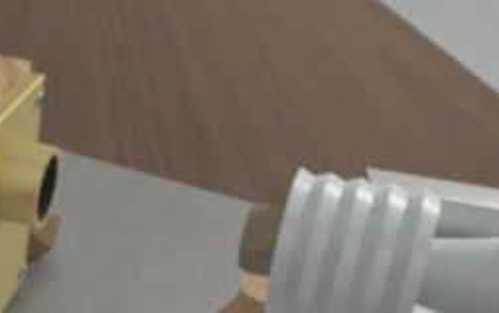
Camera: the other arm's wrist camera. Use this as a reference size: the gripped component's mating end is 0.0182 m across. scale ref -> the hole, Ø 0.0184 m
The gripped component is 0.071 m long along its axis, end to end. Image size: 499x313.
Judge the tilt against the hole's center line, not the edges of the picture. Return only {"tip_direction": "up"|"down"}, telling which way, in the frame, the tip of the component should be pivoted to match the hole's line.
{"tip_direction": "up"}
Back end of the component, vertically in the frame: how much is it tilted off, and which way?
2°, up
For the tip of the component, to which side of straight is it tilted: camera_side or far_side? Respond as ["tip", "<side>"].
["tip", "far_side"]
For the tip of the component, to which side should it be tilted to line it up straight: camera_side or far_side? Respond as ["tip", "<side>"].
["tip", "camera_side"]
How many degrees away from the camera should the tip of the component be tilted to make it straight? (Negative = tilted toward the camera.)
-8°
